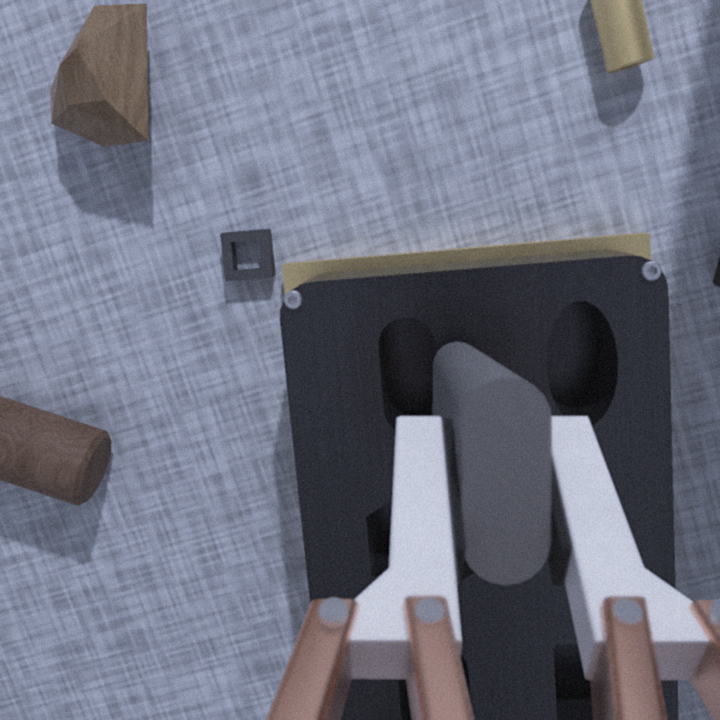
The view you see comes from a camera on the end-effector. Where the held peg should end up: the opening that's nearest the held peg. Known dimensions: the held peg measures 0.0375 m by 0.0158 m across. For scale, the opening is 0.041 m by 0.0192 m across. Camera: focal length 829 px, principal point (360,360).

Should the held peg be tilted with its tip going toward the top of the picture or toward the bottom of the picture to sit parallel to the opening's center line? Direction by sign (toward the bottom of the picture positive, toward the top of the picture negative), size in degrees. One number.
-6

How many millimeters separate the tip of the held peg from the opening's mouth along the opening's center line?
Hard to tell from nearly end-on: about 3 to 32 mm. A side view would settle it.

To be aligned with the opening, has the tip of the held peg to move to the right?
no

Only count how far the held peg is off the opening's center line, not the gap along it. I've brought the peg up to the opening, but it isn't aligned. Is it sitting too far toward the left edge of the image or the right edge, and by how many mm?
The right edge, 16 mm

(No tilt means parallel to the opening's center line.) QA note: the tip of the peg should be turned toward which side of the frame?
Right

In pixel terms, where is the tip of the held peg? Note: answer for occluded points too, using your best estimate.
(457,399)

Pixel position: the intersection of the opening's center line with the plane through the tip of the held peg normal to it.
(408,384)

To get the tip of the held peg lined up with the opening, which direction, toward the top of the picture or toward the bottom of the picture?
up

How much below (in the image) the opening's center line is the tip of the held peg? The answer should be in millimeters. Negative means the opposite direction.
+5

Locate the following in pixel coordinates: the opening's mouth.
(409,377)

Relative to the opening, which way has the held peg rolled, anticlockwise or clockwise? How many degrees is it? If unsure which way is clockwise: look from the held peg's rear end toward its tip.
5° clockwise

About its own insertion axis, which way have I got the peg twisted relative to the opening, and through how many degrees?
Clockwise, through 5 degrees.

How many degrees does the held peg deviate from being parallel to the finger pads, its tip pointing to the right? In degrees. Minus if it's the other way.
+1

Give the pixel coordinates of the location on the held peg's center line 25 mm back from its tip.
(463,409)

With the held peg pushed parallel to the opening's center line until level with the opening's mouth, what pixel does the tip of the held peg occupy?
(456,391)
